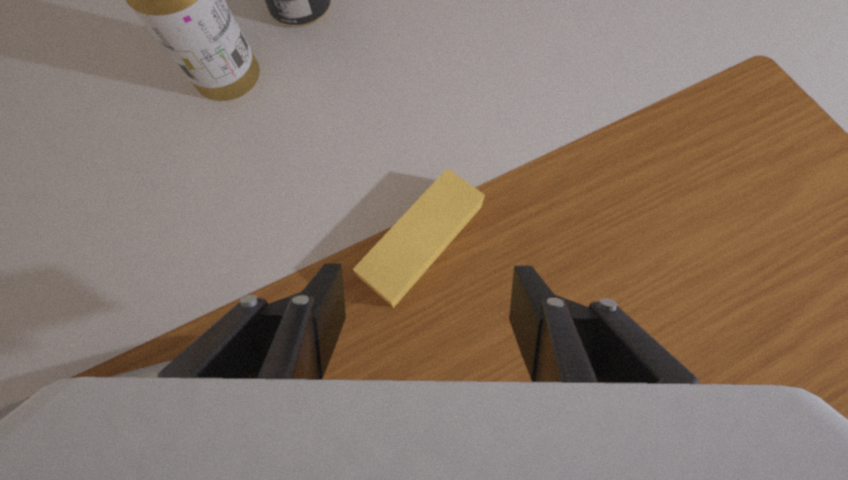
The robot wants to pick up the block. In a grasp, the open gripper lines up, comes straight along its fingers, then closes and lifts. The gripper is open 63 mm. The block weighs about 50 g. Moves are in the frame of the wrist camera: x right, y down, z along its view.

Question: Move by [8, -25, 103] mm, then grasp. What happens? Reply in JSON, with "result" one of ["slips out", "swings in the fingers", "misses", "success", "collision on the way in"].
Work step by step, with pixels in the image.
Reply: Open fingertips: [388, 231] and [487, 232]
Their height above the table: 15 mm
Way in: a finger hits the block at [376, 258].
Answer: {"result": "collision on the way in"}
